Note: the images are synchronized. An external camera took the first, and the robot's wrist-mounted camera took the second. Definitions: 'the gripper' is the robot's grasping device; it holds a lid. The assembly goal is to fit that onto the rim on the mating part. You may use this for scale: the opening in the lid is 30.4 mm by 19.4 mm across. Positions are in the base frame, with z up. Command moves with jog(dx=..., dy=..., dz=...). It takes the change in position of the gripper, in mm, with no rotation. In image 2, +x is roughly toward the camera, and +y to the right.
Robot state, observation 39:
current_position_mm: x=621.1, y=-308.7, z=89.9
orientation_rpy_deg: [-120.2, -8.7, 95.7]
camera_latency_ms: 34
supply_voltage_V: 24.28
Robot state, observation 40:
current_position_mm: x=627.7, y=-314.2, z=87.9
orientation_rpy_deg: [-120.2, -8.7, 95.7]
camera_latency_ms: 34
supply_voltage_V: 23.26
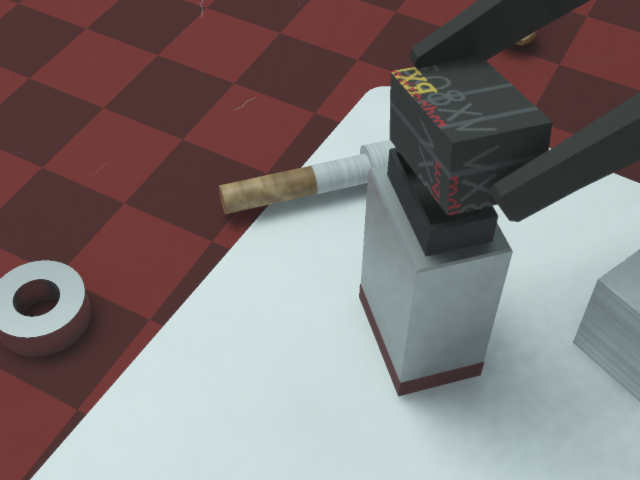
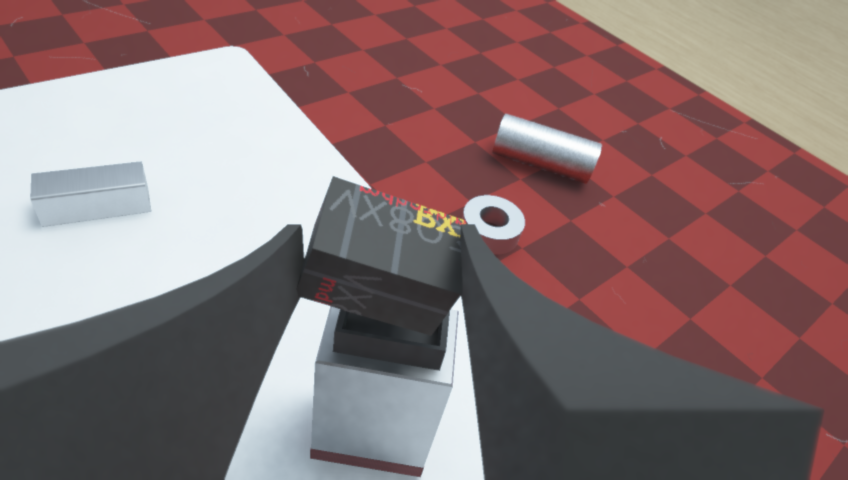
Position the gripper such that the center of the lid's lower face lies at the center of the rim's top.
jog(dx=-0.5, dy=7.6, dz=-12.4)

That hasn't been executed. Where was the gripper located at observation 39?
x=621.1, y=-308.7, z=89.9
